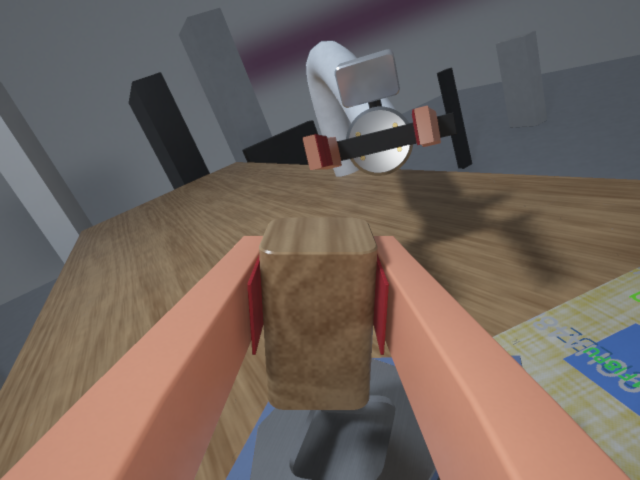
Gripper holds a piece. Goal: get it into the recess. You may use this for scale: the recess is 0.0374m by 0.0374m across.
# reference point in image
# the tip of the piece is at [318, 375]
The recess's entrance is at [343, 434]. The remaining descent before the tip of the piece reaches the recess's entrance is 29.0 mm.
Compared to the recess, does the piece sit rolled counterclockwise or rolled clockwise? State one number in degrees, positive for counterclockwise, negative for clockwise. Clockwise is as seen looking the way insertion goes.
22
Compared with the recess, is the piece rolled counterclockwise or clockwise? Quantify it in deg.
Counterclockwise, 22°
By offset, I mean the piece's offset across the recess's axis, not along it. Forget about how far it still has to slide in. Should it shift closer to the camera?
Yes
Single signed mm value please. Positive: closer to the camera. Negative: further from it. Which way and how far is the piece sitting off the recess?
-1.1
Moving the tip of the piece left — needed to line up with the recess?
Yes
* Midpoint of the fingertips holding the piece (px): [318, 264]
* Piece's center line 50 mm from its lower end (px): [318, 245]
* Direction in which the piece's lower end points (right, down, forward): [0.00, 0.94, 0.34]
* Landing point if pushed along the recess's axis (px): [344, 430]
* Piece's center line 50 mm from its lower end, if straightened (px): [263, 257]
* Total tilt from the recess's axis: 20°
